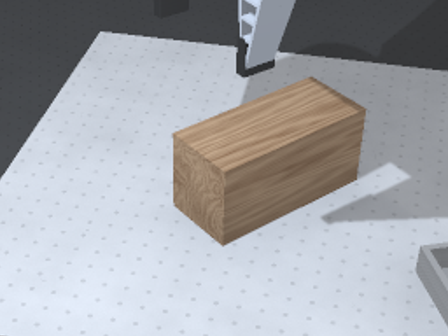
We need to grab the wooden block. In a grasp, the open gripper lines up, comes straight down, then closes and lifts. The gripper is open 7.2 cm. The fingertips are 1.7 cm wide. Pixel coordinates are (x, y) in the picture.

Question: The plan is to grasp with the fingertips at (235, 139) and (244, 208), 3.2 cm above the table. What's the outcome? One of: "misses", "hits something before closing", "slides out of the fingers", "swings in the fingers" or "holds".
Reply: hits something before closing
